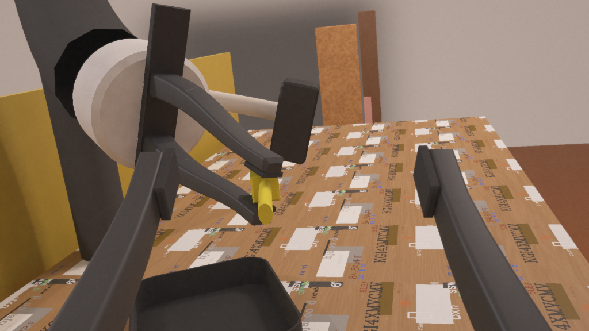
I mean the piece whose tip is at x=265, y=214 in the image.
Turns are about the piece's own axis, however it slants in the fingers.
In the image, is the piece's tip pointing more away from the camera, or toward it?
Toward
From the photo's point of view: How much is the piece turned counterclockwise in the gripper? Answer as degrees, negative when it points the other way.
16.4
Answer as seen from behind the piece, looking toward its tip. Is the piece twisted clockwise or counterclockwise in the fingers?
Clockwise
